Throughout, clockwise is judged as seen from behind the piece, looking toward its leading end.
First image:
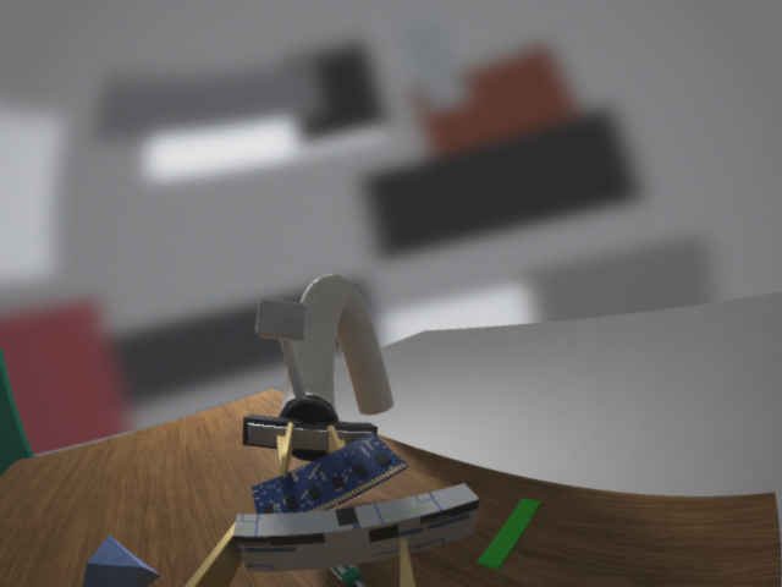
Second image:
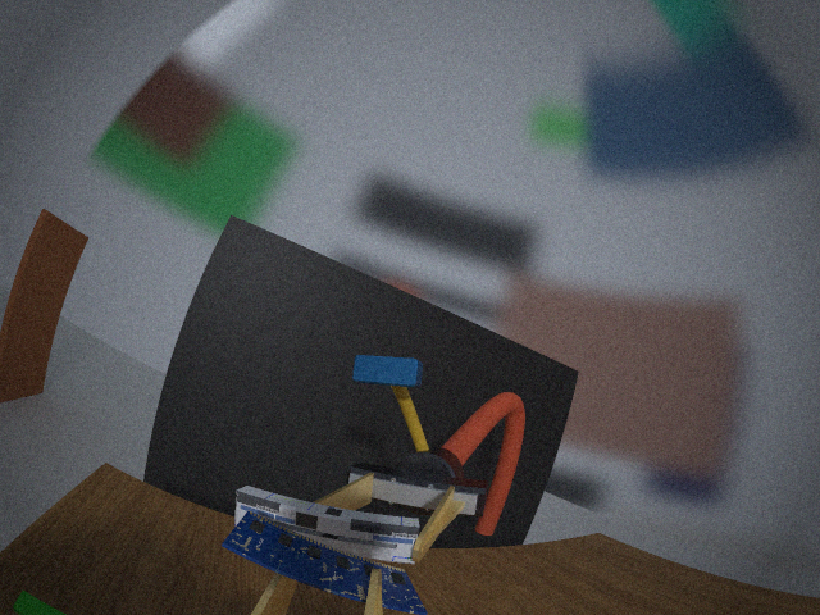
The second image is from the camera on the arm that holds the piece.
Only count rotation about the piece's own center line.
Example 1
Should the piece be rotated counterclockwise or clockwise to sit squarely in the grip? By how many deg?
25 degrees counterclockwise

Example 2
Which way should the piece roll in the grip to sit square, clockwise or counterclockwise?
Counterclockwise

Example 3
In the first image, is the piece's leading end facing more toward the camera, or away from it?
Toward
